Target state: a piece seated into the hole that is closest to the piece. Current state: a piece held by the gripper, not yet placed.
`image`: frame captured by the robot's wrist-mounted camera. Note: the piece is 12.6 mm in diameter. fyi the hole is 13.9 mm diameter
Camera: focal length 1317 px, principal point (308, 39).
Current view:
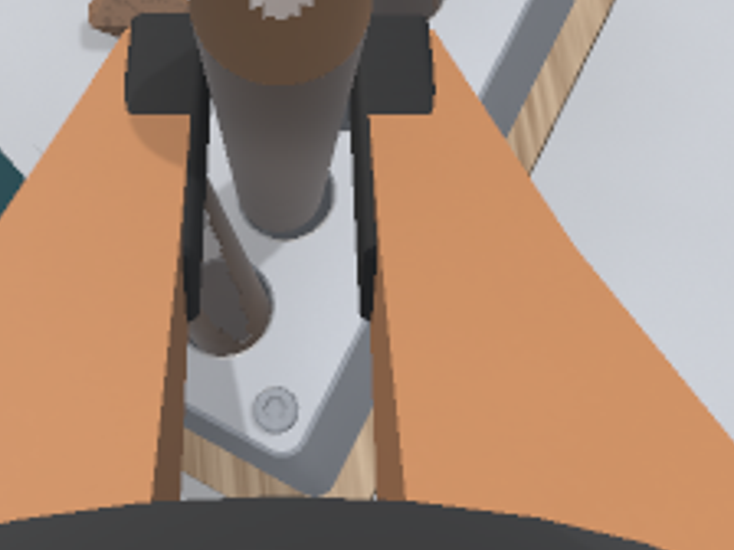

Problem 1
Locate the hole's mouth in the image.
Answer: (286, 193)
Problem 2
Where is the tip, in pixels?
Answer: (279, 189)
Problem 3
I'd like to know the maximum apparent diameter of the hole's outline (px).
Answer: 93 px
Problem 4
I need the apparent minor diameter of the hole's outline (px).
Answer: 88 px
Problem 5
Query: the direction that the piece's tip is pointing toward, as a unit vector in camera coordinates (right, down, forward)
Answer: [-0.02, 0.24, 0.97]
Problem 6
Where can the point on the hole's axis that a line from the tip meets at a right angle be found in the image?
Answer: (284, 188)
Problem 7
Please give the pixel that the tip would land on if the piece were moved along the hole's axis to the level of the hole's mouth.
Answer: (281, 195)
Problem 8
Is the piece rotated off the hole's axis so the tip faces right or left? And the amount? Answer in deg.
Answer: Left, 2°
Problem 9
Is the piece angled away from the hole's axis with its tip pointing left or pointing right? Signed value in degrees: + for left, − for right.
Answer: 2
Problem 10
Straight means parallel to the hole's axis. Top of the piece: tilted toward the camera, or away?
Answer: Toward
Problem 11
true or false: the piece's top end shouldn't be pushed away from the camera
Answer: false
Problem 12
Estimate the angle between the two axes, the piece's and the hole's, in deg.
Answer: 13°
